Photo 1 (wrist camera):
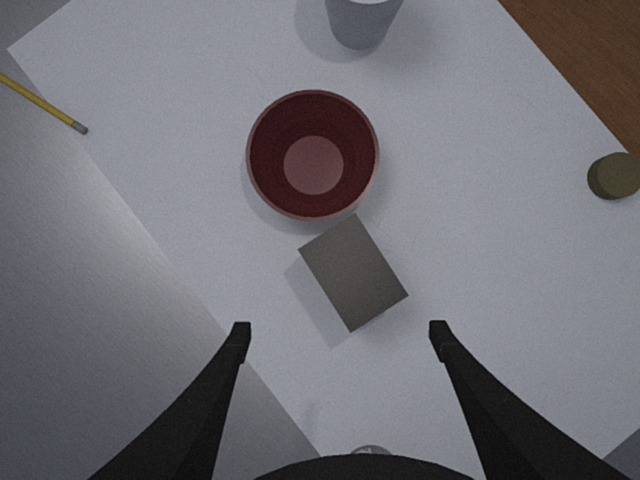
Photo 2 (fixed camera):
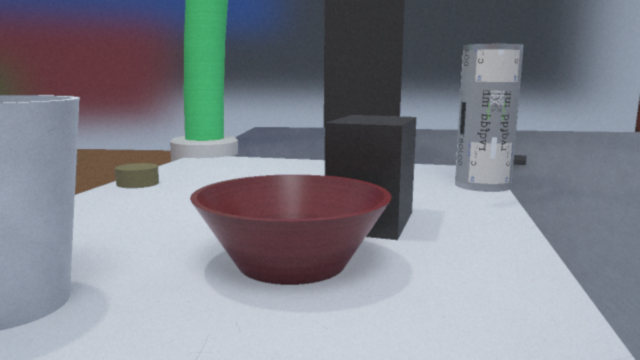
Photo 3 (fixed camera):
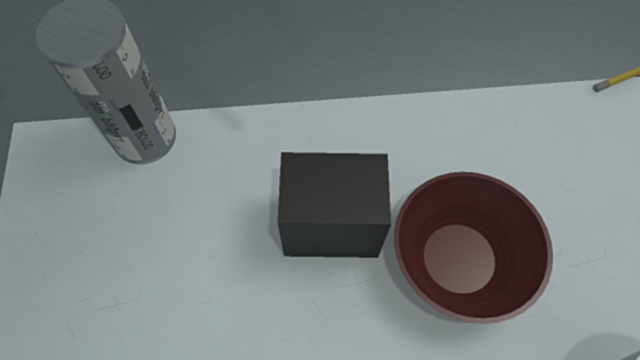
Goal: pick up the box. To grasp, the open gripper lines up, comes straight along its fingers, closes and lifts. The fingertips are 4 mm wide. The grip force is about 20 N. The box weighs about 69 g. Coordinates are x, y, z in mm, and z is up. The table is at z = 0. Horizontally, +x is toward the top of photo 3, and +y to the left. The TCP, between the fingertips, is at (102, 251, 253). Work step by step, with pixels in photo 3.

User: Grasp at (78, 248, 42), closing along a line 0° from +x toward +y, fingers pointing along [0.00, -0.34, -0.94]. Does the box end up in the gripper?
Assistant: Open fingertips: (325, 166) and (325, 248)
Their height above the table: 42 mm
Way in: clear.
The fingers overlap it by 36 mm from their tips.
Width at the pads: 50 mm
Once gripped, the pads press on it head-on.
Weight: about 69 g
Center of mass: (332, 208)
The pads can hold that.
Answer: Yes.
